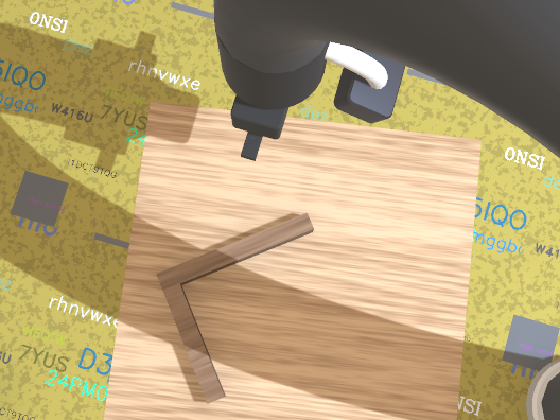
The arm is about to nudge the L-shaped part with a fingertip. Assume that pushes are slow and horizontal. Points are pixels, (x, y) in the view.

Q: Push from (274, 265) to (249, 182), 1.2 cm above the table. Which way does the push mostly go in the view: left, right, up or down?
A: up

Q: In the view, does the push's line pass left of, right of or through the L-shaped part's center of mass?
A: Right of it

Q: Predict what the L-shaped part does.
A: It slides, and turns counterclockwise by about 35° (seen from above).
